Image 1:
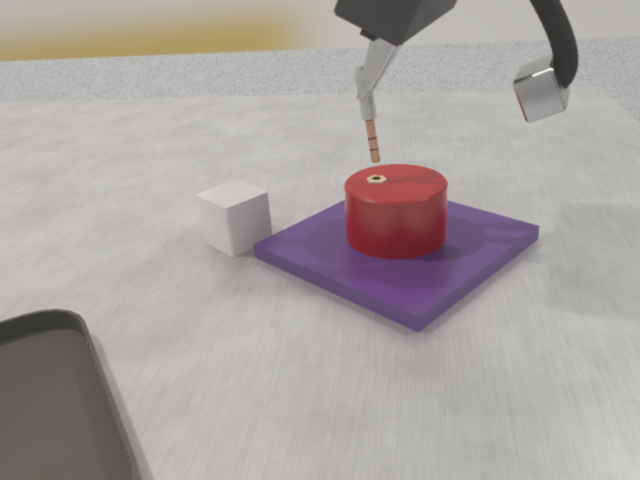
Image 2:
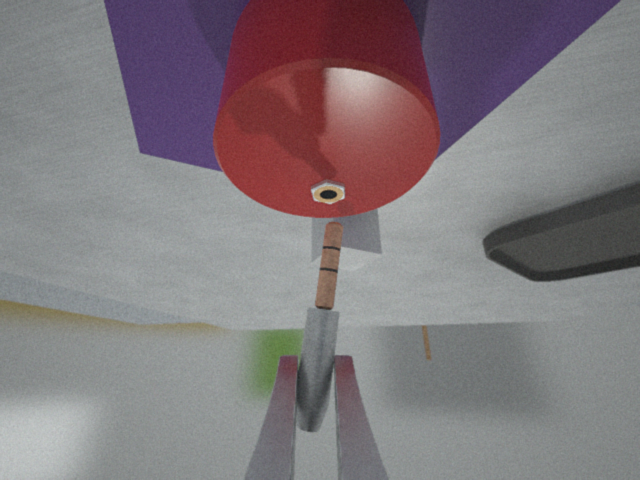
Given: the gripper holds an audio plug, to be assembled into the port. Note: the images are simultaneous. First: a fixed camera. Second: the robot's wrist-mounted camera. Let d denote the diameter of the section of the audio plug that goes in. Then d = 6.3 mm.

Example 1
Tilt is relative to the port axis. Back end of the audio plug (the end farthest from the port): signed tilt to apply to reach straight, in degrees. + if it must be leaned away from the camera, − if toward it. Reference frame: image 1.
-11°
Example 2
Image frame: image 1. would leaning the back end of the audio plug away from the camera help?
no
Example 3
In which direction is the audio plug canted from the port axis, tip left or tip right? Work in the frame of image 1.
right
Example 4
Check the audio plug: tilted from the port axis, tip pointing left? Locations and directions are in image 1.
no
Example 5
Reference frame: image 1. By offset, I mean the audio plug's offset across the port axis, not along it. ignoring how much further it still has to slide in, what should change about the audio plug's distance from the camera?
make it farther
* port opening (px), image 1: (376, 178)
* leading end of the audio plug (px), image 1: (376, 162)
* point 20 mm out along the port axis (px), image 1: (375, 151)
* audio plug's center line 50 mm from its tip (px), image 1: (364, 89)
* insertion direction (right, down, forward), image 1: [0.06, 0.89, 0.46]
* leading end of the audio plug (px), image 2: (334, 223)
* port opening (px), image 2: (328, 194)
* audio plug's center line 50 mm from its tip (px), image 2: (315, 374)
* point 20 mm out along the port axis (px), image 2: (329, 243)
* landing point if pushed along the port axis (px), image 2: (334, 193)
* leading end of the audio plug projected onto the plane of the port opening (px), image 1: (376, 179)
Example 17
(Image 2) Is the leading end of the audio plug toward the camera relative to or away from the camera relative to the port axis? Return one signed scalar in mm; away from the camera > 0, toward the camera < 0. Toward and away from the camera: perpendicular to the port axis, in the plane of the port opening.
-1
